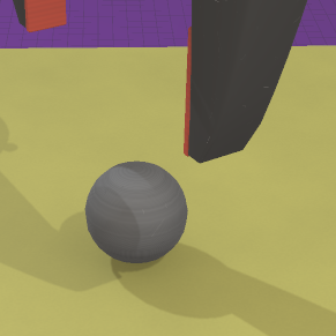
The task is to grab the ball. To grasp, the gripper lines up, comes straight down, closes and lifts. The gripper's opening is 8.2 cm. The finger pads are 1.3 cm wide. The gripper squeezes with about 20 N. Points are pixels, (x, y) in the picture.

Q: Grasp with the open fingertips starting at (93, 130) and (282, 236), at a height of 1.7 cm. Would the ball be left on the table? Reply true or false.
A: true
